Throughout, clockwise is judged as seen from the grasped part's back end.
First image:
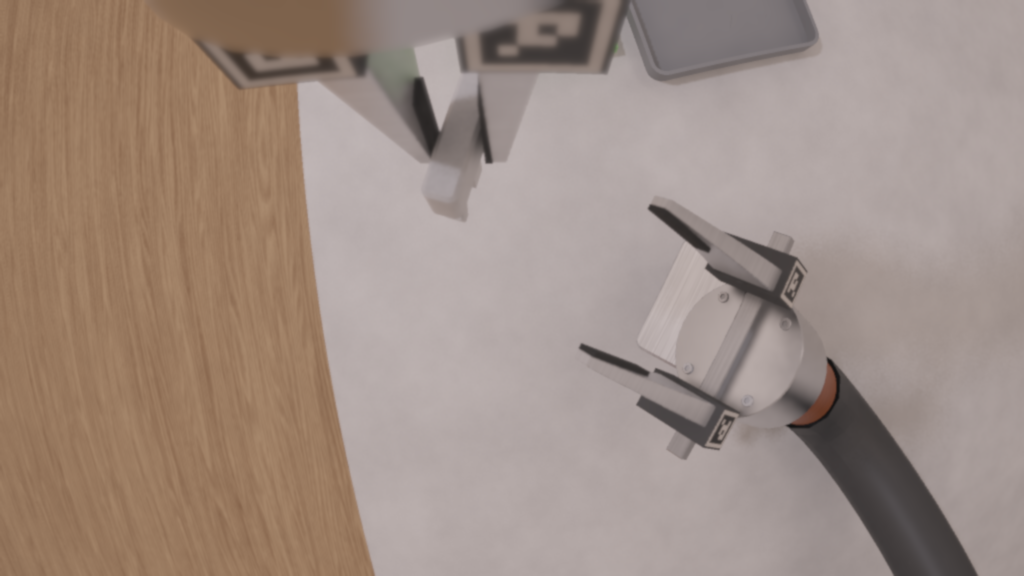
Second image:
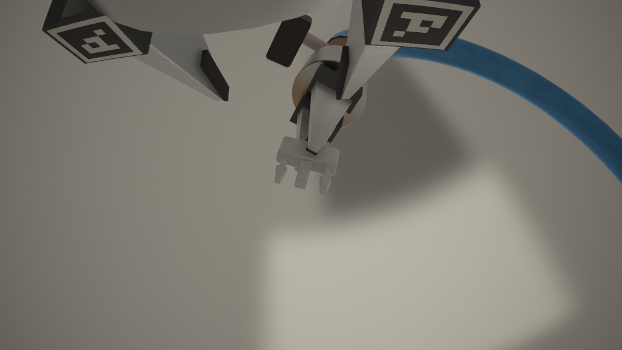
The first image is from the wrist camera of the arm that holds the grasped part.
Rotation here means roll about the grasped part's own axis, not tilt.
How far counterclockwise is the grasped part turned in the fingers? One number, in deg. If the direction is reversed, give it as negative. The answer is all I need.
-16
